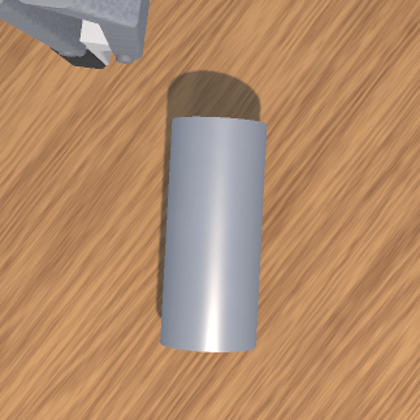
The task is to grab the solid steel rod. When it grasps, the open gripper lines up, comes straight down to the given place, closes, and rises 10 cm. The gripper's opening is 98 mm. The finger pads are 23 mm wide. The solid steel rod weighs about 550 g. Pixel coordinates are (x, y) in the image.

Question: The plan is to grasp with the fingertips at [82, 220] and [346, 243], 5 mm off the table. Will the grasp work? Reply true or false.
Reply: true
